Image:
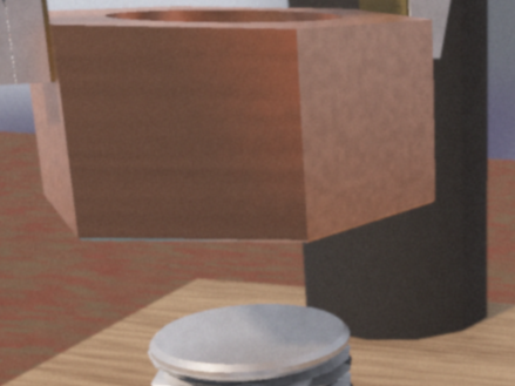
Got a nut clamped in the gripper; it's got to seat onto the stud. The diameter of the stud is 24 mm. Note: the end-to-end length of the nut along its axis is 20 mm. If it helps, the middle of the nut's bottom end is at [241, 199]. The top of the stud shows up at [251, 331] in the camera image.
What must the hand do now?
It's lined up and straight, so push it straight on.

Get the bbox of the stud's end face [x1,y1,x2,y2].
[155, 304, 343, 364]

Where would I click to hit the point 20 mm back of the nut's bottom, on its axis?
[227, 19]

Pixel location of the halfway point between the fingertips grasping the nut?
[231, 66]

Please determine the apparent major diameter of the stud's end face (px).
189 px

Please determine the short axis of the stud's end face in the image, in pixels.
59 px

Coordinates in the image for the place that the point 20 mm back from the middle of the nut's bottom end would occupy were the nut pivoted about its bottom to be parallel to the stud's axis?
[227, 19]

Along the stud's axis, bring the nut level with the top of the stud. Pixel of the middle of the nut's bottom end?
[250, 331]
